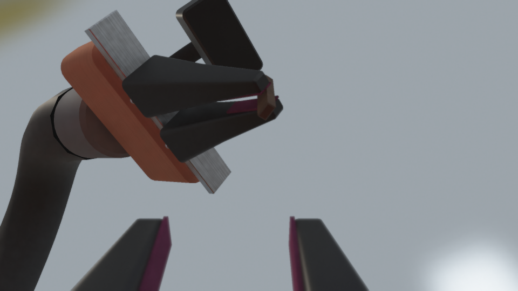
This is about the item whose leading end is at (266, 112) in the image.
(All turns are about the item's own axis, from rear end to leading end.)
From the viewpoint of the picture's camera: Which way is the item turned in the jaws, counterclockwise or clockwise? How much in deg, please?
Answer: counterclockwise, 27°

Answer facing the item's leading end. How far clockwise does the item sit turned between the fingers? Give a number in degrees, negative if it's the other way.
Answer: -27

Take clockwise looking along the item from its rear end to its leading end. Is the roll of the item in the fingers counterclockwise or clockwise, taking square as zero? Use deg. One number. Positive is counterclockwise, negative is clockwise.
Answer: -27
